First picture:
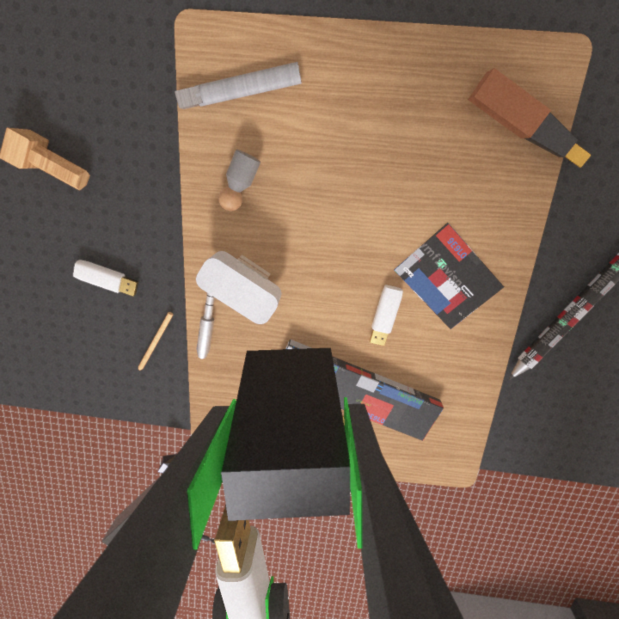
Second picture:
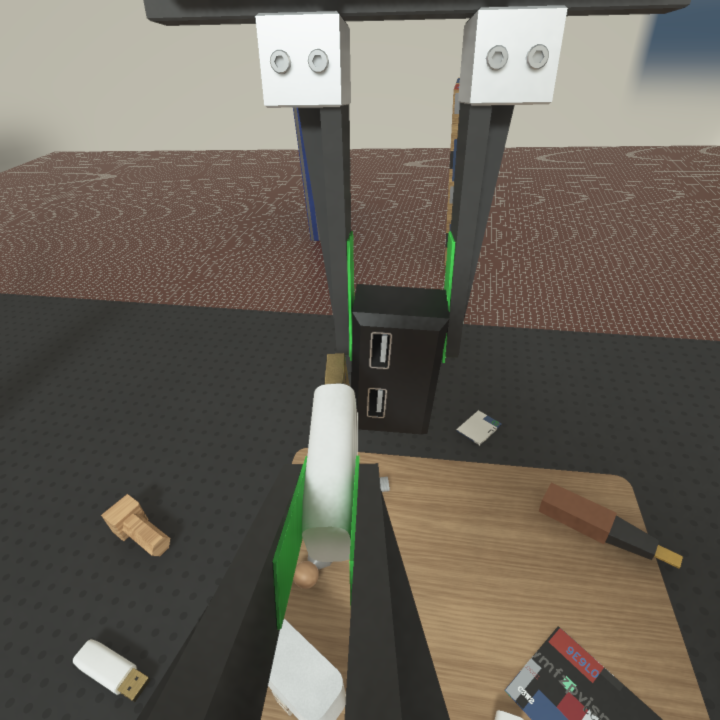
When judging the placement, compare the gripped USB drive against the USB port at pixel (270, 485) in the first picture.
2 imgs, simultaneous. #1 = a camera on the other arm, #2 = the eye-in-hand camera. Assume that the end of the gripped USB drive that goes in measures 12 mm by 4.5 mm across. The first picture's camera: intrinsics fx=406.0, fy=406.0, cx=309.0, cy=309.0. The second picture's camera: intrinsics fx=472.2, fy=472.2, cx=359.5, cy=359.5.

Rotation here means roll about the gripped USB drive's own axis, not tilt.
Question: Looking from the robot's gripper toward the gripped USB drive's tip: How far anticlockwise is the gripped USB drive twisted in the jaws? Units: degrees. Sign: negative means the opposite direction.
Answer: 3.9
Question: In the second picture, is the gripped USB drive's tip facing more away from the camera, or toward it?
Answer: away
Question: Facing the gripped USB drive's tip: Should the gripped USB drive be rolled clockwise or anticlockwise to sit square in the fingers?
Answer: anticlockwise
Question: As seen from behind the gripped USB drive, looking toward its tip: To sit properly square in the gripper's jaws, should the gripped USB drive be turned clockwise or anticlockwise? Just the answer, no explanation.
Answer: clockwise
